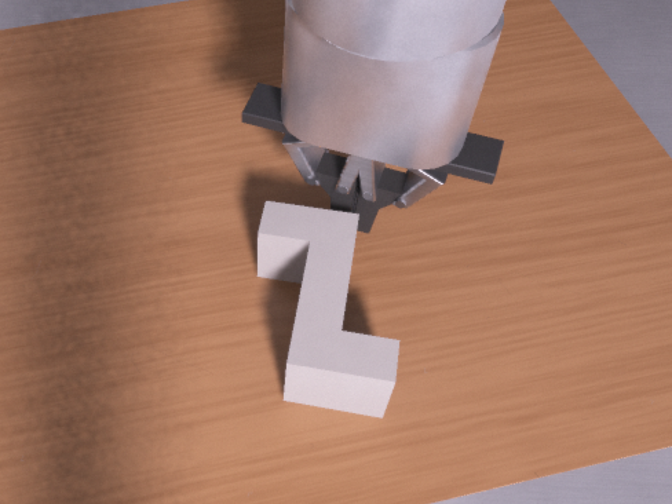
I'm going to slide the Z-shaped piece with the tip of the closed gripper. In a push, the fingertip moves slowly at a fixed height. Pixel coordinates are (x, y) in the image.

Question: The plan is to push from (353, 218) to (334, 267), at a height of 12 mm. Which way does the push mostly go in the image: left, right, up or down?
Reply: down

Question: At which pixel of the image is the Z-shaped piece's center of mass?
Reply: (322, 305)

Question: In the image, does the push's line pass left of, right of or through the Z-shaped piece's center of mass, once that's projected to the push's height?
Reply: Through it

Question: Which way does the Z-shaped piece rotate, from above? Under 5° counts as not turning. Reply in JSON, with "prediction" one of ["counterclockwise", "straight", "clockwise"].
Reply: {"prediction": "straight"}
